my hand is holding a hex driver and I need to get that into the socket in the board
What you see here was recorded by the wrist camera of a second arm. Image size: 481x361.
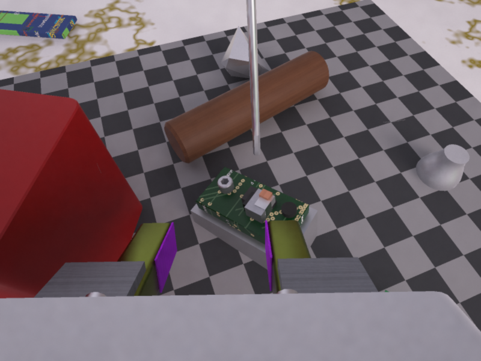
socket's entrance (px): (224, 181)
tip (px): (256, 154)
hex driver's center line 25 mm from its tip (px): (254, 100)
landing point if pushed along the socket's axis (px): (258, 161)
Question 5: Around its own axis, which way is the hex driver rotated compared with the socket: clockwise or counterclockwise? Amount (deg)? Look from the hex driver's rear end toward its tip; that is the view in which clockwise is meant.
Hard to tell from this view: probably between 32° clockwise and 10° counterclockwise. A closer look or another angle would help.
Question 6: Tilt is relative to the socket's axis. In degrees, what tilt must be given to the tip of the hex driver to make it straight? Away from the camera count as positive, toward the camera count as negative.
+16°
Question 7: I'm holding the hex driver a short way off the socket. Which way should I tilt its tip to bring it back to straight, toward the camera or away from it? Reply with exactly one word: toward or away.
away
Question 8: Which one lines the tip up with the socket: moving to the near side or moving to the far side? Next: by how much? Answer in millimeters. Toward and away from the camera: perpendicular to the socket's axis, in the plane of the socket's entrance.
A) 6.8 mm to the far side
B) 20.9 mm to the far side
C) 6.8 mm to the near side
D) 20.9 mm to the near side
C
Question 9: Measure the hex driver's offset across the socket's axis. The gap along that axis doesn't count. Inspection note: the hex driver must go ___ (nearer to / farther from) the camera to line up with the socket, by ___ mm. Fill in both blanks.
Nearer to, 6.8 mm
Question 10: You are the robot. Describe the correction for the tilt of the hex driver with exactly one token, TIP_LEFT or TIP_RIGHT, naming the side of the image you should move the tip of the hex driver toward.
TIP_RIGHT
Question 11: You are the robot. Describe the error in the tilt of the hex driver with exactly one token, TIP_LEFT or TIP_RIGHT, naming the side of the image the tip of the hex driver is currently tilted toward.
TIP_LEFT
